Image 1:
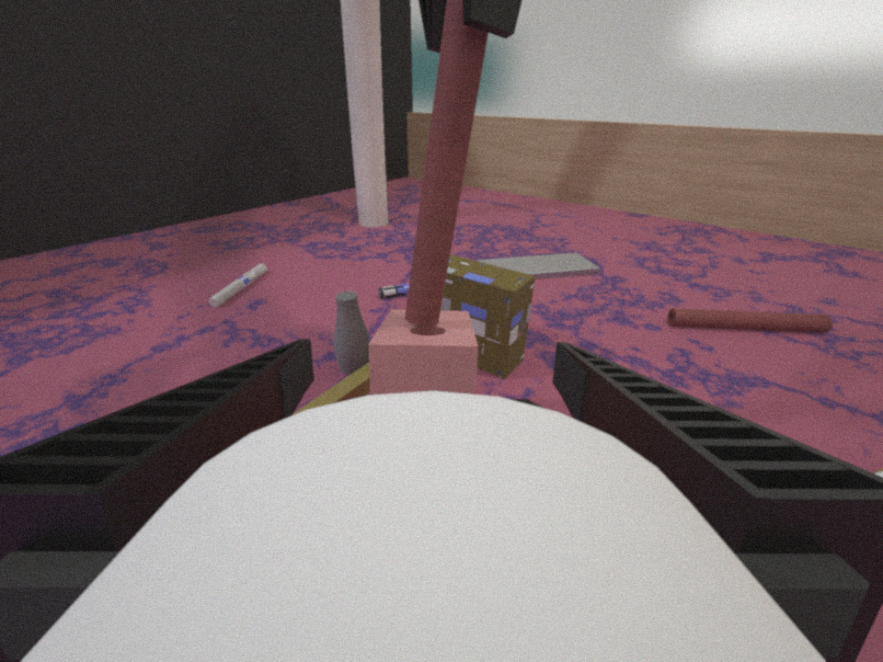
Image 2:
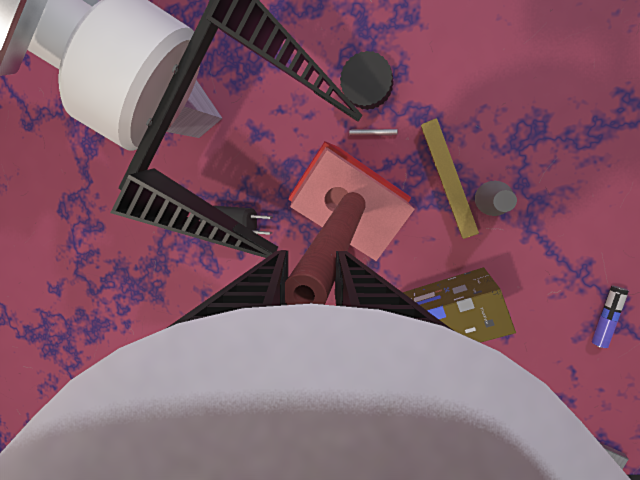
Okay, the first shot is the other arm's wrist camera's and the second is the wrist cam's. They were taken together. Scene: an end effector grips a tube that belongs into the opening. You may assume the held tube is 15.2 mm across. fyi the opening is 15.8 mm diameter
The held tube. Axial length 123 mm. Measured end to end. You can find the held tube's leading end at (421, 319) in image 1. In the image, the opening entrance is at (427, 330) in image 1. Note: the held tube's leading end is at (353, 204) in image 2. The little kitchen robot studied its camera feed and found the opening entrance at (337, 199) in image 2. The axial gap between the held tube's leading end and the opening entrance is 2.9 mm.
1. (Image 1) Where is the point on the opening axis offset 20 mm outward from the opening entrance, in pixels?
(428, 283)
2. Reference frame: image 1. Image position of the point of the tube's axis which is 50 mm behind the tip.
(439, 203)
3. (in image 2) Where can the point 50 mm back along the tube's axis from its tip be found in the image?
(339, 229)
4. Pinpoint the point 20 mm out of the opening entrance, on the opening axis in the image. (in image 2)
(339, 207)
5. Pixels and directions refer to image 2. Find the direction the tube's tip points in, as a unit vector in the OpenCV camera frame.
[0.21, -0.32, 0.92]
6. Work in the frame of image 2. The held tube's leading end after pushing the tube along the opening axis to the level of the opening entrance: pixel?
(352, 203)
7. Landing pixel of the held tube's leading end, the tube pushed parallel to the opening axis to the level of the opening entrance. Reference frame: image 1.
(421, 325)
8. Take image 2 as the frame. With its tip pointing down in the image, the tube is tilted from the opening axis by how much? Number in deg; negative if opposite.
-2
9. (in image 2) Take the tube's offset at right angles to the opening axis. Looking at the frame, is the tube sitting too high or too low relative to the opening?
Too low
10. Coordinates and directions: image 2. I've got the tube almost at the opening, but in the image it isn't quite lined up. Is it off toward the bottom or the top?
bottom
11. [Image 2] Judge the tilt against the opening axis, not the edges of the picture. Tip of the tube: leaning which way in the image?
Right
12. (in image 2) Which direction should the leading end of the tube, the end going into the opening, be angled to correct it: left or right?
left
